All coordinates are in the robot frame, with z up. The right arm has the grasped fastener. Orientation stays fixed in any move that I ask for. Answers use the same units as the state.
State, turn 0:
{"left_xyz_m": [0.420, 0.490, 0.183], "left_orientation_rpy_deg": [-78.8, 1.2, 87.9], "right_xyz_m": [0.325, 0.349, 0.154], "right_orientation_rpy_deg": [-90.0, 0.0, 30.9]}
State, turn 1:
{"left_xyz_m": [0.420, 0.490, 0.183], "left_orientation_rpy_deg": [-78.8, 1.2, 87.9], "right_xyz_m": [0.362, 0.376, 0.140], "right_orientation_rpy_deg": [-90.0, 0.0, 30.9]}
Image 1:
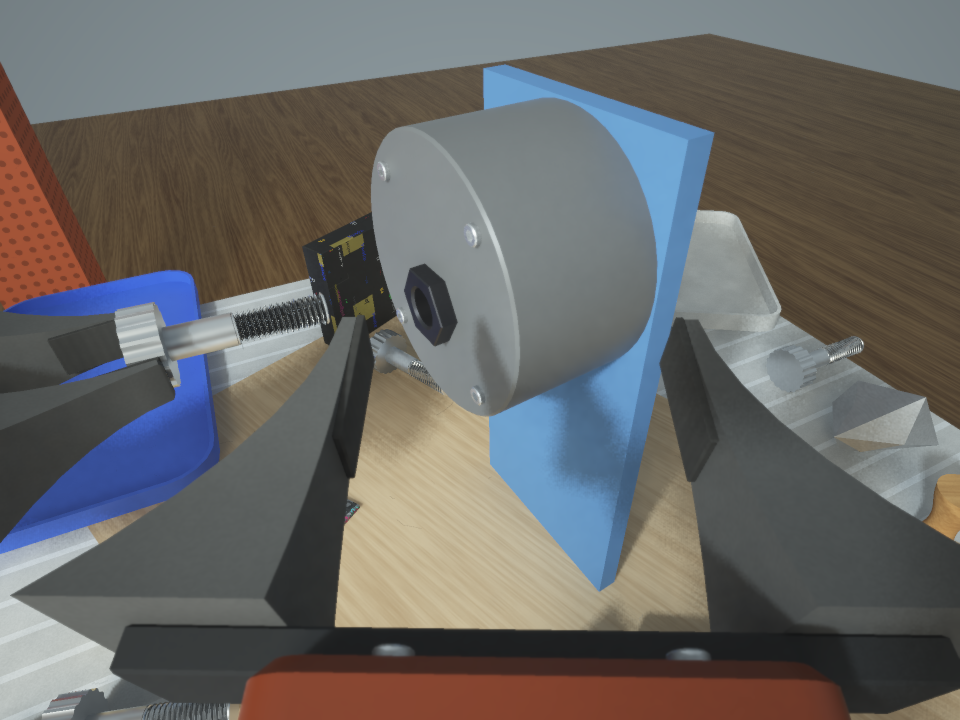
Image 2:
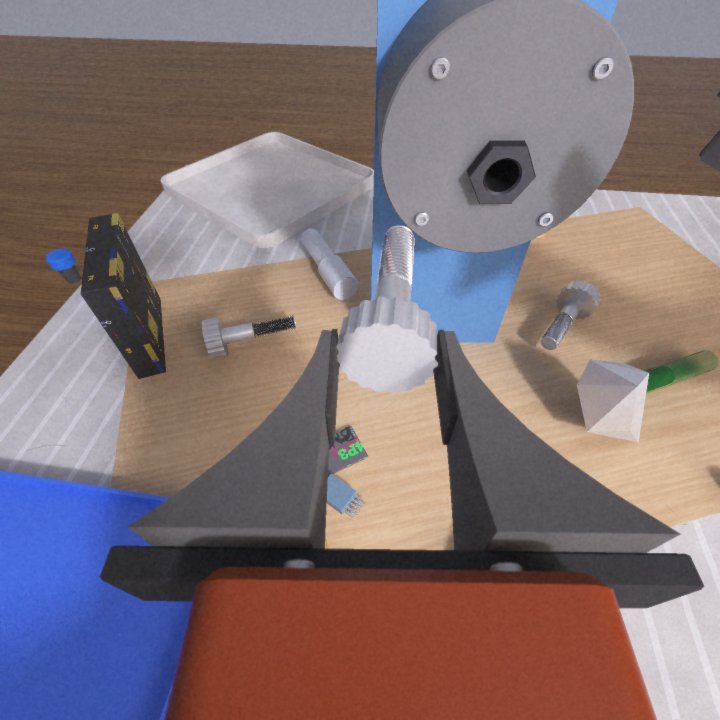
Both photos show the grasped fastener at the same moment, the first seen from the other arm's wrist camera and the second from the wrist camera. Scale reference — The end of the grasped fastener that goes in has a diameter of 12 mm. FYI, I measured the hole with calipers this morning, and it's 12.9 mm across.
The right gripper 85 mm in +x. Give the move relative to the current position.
[0.085, 0.000, 0.000]
